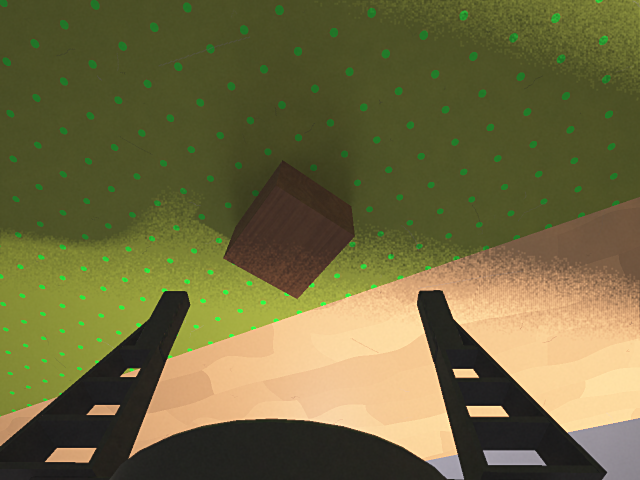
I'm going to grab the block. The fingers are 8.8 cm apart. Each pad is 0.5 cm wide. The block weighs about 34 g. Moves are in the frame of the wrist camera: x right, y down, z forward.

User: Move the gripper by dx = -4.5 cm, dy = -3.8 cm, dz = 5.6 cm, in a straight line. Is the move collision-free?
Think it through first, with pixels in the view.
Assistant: Path of the gripper's tip: (302, 297) to (223, 210)
Height above the table: 6.4 cm to -0.3 cm
After 4.3 cm, a finger hits the block at (351, 239).
Answer: No
